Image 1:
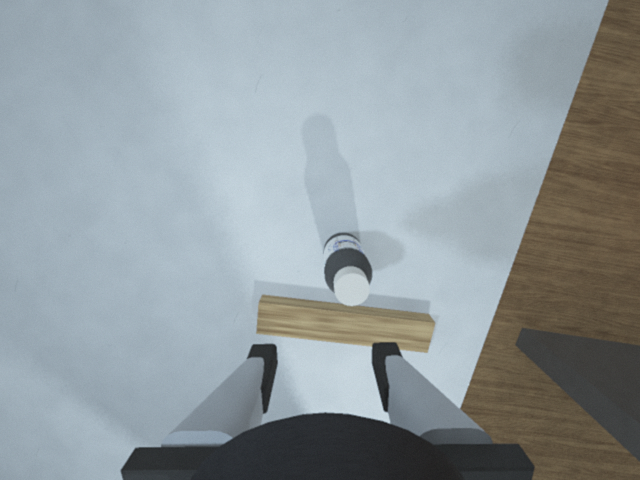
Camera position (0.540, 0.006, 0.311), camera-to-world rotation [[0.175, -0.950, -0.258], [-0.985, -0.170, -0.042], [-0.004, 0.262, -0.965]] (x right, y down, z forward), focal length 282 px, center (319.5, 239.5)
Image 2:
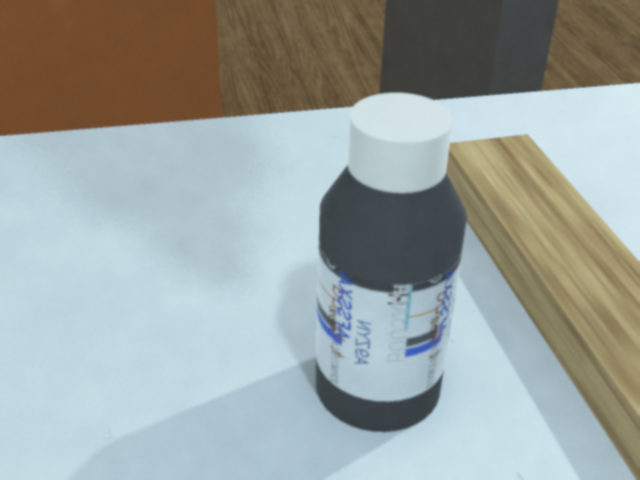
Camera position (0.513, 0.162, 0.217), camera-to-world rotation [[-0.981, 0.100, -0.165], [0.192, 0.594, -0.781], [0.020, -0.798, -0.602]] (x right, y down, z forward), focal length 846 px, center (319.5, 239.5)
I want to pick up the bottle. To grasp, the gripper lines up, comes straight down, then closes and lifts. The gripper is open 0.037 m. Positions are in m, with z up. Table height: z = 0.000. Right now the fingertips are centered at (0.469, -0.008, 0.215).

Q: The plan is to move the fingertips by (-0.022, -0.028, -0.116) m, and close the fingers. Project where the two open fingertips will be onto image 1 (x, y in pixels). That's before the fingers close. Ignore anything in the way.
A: (329, 289) and (374, 288)

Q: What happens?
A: It's held firmly, and lifts cleanly.

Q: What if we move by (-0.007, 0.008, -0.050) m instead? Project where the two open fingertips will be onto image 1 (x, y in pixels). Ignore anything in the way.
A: (275, 305) and (340, 304)

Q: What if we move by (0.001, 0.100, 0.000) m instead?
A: (16, 310) and (113, 309)

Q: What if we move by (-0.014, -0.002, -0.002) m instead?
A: (278, 380) and (367, 379)

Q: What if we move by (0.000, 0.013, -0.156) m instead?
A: (288, 242) and (328, 241)
